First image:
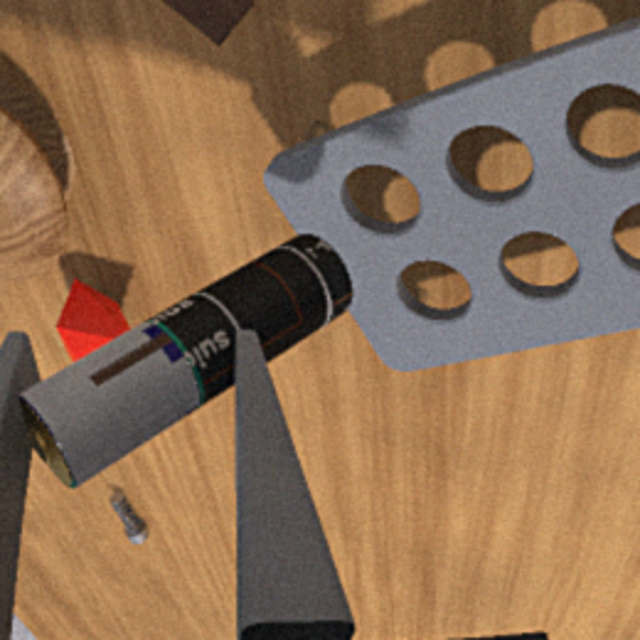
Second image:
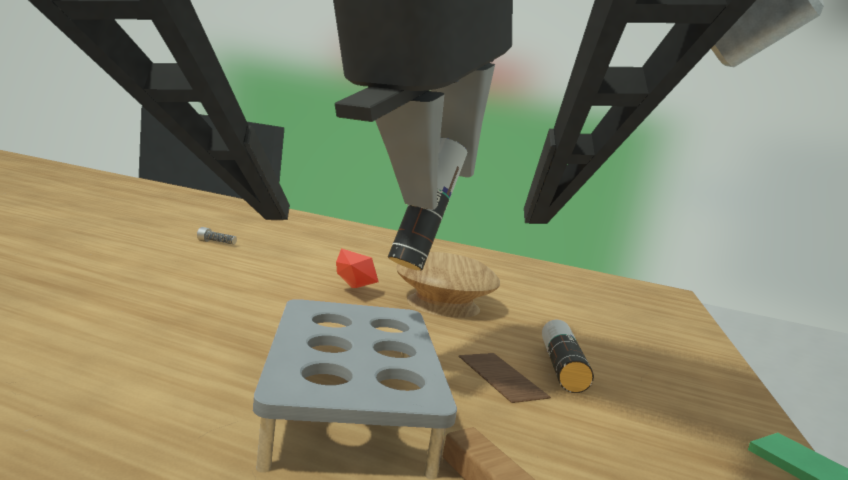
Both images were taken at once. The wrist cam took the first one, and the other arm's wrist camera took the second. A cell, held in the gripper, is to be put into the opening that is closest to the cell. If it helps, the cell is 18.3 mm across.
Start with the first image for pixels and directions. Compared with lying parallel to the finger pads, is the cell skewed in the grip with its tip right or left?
right
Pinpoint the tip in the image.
(320, 274)
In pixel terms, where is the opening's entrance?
(379, 201)
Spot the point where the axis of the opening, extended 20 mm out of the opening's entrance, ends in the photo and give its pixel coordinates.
(354, 252)
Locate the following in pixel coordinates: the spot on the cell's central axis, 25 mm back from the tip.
(226, 331)
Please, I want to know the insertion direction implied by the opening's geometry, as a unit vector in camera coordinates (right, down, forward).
[0.40, -0.69, 0.60]
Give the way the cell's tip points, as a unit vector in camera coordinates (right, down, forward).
[0.76, -0.49, 0.42]
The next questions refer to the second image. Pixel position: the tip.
(404, 264)
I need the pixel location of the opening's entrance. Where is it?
(390, 324)
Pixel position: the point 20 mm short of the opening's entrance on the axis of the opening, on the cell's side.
(395, 285)
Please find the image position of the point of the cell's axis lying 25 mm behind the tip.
(423, 217)
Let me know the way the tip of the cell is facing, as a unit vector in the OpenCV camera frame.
[-0.35, 0.91, -0.21]
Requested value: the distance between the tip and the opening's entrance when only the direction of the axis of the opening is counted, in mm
30.3
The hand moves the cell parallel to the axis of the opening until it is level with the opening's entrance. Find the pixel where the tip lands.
(396, 323)
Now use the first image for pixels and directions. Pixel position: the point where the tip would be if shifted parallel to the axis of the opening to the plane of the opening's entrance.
(362, 193)
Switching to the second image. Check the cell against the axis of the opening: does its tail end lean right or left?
right
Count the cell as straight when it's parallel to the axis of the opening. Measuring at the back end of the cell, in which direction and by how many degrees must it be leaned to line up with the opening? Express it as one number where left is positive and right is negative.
+13.1°
